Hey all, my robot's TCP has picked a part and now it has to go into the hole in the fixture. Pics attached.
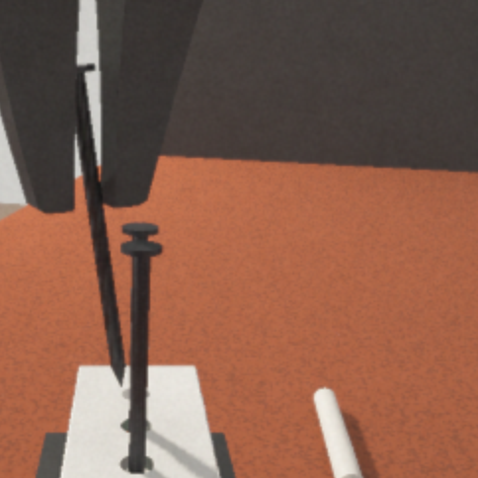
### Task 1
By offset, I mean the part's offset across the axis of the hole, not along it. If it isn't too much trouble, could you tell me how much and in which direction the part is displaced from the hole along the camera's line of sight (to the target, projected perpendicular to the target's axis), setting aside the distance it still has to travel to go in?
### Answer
8.8 mm toward the camera
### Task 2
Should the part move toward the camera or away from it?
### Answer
away
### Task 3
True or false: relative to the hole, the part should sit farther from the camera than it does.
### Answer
True
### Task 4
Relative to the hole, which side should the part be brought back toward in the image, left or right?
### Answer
Right
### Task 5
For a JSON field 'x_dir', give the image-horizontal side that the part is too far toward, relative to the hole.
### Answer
left
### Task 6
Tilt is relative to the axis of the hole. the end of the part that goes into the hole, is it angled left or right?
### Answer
right
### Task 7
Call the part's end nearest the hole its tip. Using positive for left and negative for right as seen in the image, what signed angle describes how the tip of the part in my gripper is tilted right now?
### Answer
-8°
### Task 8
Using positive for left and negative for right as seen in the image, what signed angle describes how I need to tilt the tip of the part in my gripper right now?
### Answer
8°
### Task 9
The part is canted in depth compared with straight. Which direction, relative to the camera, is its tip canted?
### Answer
Away from the camera
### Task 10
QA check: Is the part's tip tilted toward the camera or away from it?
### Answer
The tip is tilted 4° away from the camera.
